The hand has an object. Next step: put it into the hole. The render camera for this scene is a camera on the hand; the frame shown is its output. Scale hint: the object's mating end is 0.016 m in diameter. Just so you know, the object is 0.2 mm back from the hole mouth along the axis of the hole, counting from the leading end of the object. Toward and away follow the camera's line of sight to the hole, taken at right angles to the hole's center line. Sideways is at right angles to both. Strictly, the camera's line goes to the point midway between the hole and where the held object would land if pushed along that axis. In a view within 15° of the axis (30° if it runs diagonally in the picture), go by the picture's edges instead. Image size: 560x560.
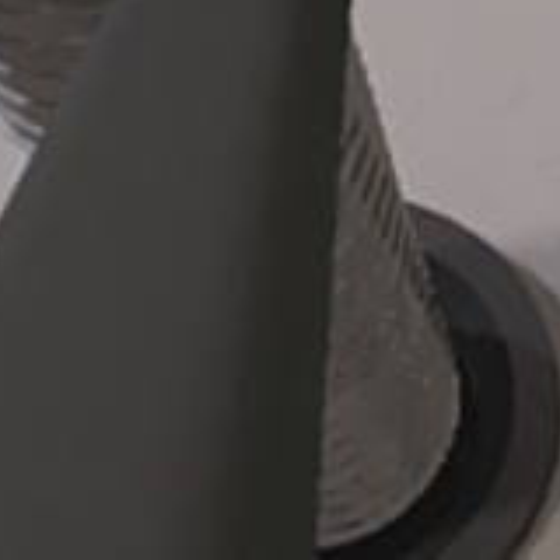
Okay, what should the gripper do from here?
It's lined up and straight, so guide it straight in.
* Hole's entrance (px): (317, 414)
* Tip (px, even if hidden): (318, 413)
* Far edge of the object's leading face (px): (271, 303)
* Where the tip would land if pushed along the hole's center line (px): (319, 414)
